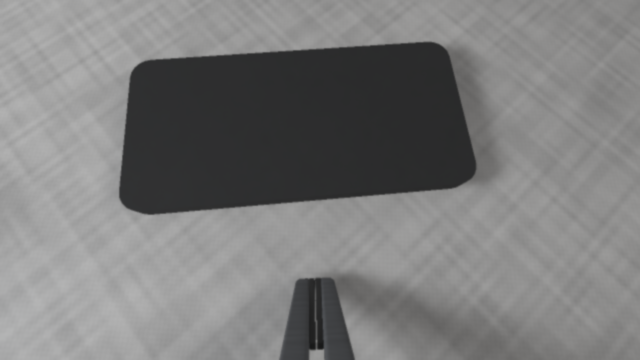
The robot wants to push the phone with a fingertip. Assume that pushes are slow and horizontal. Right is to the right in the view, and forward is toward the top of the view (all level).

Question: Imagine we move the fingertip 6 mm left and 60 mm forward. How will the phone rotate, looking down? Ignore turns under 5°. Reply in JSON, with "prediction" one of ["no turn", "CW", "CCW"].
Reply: {"prediction": "no turn"}
